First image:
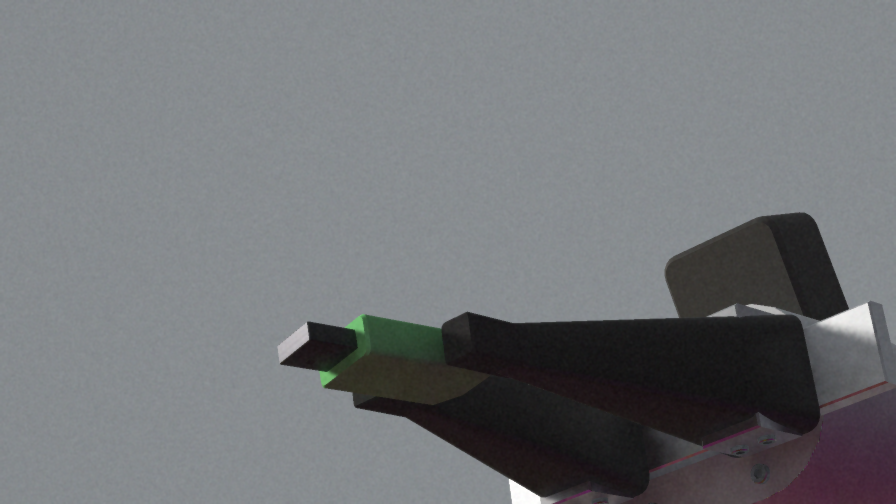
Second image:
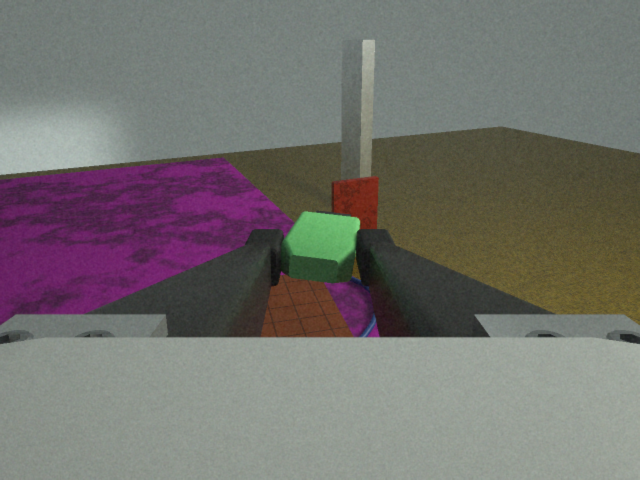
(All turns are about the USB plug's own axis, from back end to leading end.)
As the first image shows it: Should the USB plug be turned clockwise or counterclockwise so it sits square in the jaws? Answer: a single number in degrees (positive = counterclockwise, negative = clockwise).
-5
